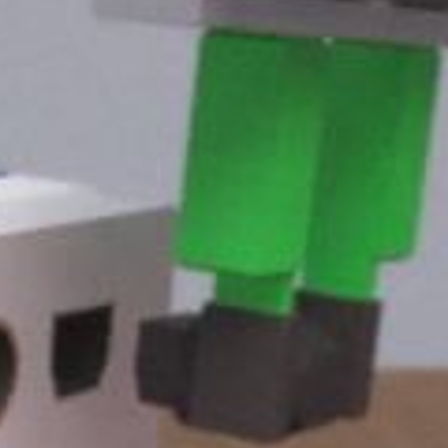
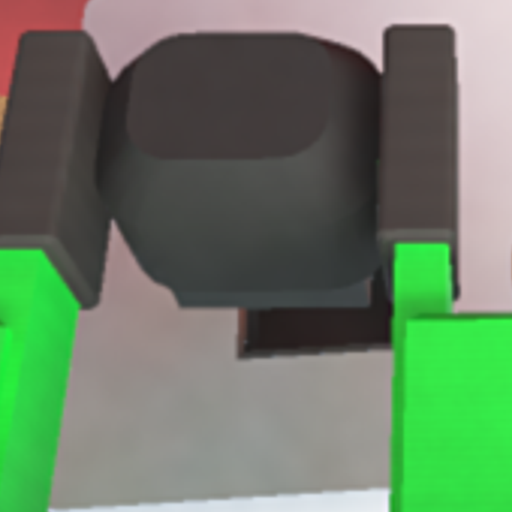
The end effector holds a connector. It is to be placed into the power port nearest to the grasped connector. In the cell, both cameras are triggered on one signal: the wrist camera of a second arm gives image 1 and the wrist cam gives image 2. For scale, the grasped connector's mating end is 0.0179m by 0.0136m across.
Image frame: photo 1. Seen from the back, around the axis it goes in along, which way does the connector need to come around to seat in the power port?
Counterclockwise

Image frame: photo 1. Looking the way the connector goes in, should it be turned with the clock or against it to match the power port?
Against it

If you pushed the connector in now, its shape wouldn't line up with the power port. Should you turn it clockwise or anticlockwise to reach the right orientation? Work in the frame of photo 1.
Turn it anticlockwise.

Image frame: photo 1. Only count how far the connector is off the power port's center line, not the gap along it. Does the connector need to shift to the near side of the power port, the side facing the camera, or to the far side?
near

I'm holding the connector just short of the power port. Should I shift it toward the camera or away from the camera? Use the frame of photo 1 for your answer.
I should shift it toward the camera.

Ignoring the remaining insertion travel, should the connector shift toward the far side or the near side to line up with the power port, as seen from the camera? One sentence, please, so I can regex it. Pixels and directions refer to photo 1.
It should shift toward the near side.

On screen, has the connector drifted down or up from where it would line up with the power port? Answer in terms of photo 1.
Up

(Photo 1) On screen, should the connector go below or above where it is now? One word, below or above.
below
